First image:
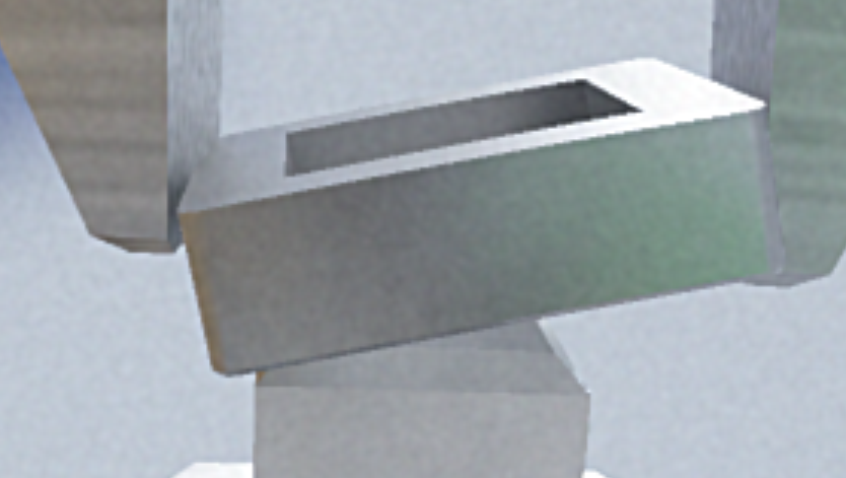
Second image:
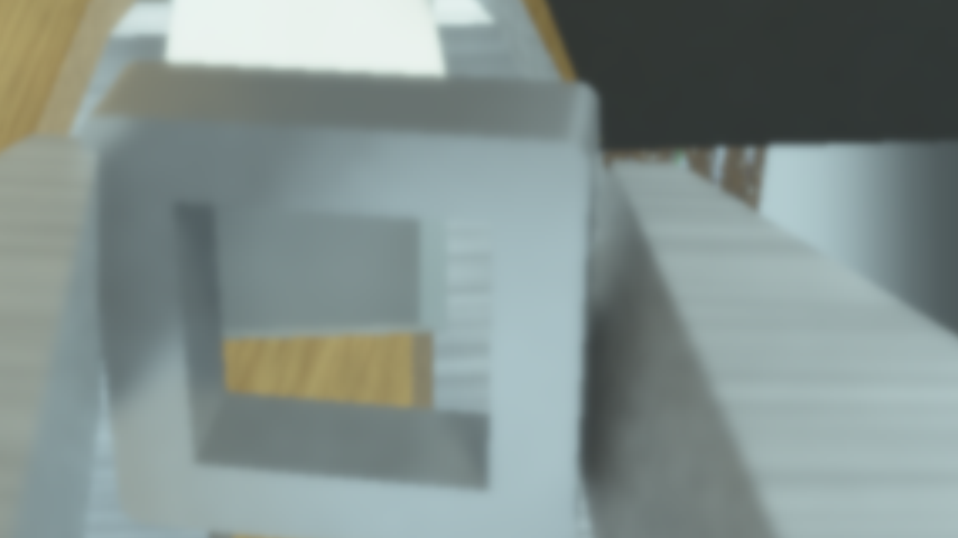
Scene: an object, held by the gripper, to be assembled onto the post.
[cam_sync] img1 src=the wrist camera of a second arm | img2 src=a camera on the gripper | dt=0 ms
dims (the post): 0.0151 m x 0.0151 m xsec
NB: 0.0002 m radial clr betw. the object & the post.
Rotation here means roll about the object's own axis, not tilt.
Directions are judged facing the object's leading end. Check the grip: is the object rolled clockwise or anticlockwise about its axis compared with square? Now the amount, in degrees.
clockwise, 6 degrees
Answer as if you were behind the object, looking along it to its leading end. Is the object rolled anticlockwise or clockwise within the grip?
anticlockwise
